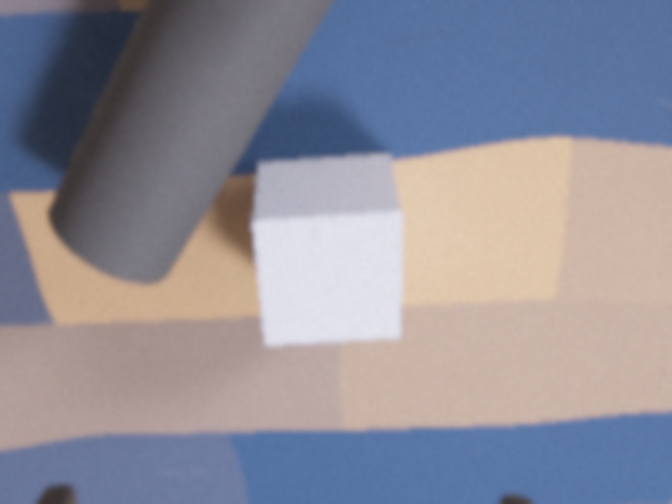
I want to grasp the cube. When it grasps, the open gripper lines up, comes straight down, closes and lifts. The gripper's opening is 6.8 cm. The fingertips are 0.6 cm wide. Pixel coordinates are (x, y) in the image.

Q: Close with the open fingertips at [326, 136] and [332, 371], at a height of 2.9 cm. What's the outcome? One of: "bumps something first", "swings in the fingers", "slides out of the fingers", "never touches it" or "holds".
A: holds
